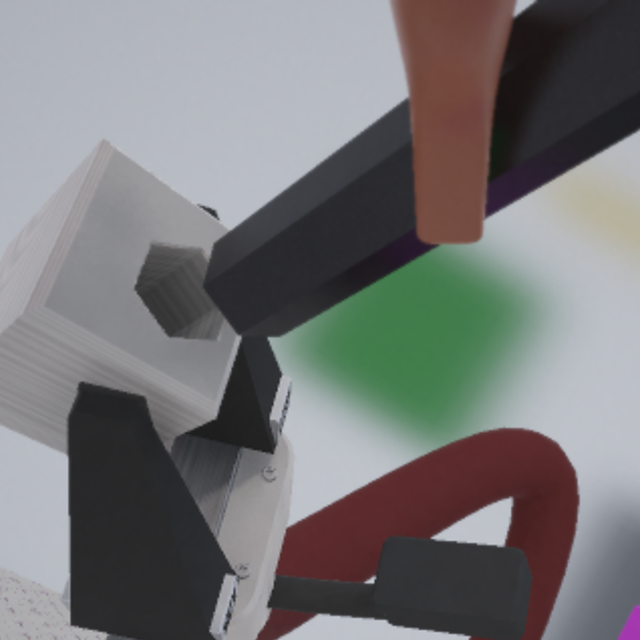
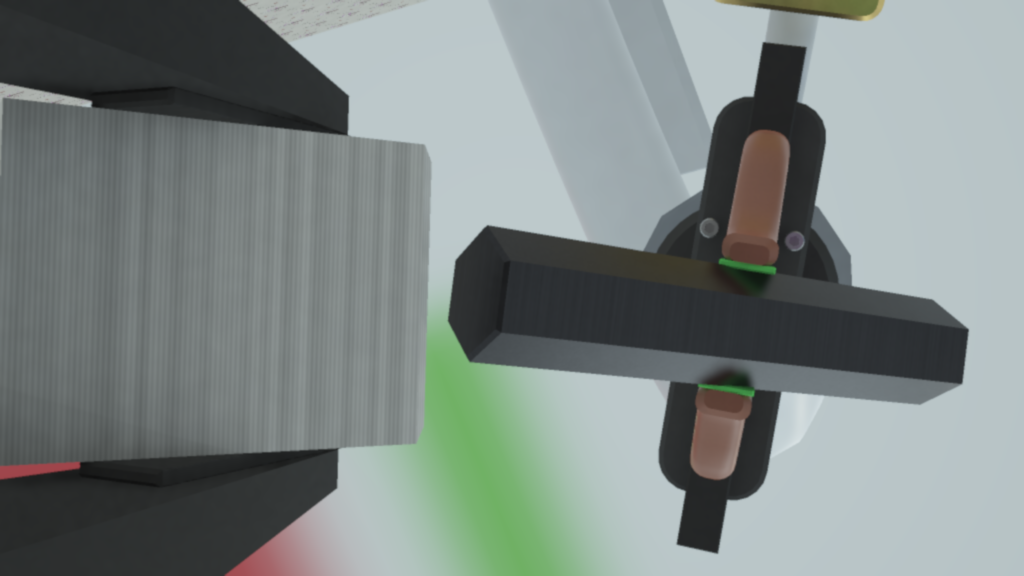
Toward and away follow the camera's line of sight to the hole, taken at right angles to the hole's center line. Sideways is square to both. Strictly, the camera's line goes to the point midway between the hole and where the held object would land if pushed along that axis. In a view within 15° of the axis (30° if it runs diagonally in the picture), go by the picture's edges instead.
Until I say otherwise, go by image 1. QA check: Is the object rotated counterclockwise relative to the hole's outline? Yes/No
Yes
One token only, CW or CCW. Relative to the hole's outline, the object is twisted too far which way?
CCW
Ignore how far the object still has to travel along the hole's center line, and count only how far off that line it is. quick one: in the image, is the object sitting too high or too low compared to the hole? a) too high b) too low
b
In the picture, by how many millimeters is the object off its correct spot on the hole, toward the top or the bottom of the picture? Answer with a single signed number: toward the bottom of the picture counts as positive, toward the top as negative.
+5.8 mm
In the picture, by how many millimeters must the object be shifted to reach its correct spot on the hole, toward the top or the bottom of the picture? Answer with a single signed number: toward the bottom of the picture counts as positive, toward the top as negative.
-5.8 mm
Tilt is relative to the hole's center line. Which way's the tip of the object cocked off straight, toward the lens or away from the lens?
Toward
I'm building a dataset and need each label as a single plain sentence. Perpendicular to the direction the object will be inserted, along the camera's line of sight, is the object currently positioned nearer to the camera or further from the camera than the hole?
It is positioned further from the camera.
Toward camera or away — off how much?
3.4 mm away from the camera.
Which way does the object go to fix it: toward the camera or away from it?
Toward the camera, 3.4 mm.
